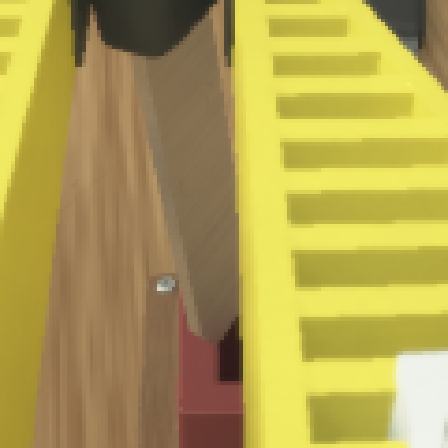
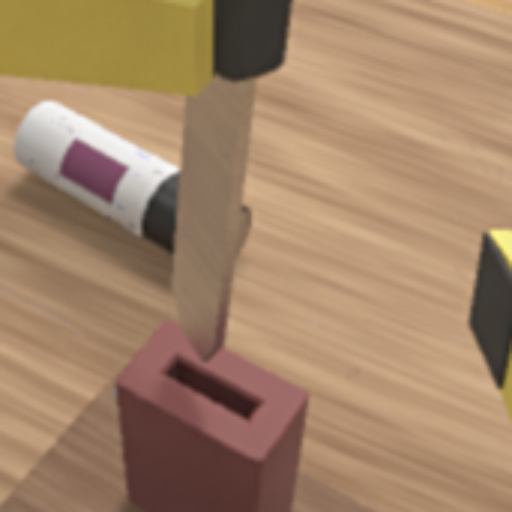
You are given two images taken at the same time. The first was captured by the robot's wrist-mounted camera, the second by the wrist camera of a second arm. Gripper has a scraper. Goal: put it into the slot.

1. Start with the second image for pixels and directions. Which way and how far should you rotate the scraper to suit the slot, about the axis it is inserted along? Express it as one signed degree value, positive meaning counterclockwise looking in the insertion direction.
+30°
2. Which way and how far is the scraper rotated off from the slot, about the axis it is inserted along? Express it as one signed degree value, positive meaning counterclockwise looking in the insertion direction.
-30°
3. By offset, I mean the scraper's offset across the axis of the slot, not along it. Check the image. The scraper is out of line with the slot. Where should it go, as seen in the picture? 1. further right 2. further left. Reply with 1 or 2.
1
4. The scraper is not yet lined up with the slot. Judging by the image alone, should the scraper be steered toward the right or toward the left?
Toward the right
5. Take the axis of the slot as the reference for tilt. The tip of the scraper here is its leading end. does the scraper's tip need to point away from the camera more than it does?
yes
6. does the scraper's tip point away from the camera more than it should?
no
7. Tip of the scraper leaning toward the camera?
Yes
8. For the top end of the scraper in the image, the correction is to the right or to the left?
left
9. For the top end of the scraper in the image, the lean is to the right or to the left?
right
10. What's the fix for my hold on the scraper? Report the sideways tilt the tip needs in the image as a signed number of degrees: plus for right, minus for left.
4°
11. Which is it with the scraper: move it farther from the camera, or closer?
Move it closer to the camera, 4 mm.
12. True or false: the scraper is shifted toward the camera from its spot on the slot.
False
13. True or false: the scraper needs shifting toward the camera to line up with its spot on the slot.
True
